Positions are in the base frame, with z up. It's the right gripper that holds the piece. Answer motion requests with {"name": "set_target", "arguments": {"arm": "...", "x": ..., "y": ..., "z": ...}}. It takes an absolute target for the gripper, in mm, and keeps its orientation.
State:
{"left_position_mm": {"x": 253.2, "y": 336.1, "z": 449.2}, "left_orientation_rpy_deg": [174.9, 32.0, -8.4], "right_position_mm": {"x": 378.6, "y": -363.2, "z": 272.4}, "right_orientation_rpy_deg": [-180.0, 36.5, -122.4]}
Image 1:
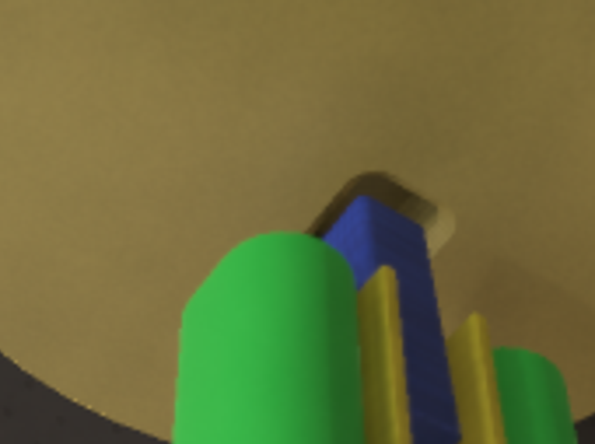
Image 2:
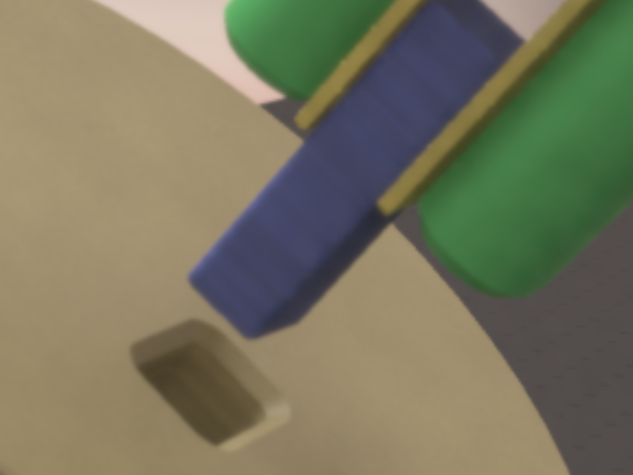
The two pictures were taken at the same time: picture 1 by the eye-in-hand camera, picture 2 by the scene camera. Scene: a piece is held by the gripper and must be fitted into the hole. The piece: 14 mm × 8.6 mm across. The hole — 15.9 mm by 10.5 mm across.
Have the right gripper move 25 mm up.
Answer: {"name": "set_target", "arguments": {"arm": "right", "x": 378.6, "y": -363.2, "z": 297.4}}
